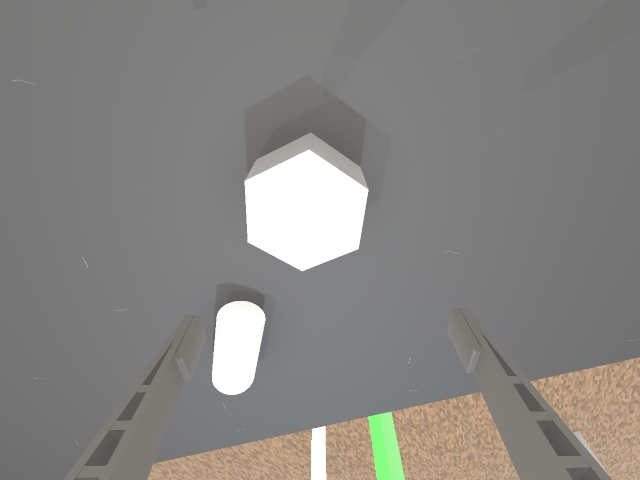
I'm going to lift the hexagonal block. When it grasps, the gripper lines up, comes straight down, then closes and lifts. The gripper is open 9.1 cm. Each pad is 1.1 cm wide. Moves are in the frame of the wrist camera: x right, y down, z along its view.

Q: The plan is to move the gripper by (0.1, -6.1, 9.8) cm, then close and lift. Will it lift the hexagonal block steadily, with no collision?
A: No
